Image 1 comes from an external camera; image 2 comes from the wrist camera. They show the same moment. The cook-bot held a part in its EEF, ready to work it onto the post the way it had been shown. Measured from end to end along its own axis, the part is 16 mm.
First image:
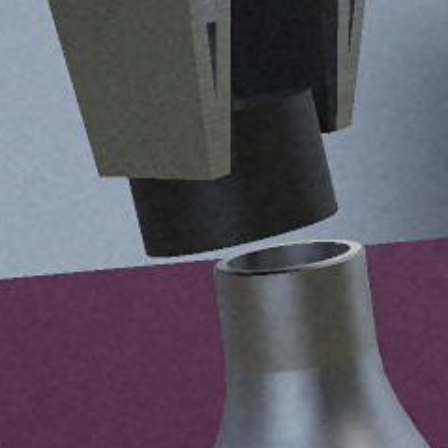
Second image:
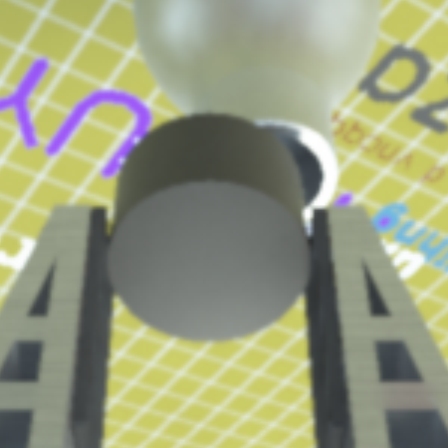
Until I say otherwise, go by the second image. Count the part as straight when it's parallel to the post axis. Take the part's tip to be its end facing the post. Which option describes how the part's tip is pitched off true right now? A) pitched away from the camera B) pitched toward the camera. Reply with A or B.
A

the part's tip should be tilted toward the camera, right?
yes

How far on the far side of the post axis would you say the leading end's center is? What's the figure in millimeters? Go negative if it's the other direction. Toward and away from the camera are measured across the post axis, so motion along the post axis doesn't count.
-2.1

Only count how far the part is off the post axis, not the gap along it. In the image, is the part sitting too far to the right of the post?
No

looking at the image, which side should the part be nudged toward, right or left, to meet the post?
right
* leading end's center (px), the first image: (242, 233)
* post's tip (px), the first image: (288, 255)
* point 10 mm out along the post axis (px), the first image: (279, 181)
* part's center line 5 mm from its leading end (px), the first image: (234, 195)
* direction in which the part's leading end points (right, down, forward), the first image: [0.22, 0.97, 0.09]
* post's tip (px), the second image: (266, 179)
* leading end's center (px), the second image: (208, 192)
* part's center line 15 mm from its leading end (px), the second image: (209, 260)
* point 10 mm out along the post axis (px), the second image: (269, 227)
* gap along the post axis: 4.9 mm
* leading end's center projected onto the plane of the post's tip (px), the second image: (208, 170)
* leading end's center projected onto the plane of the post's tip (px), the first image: (247, 269)
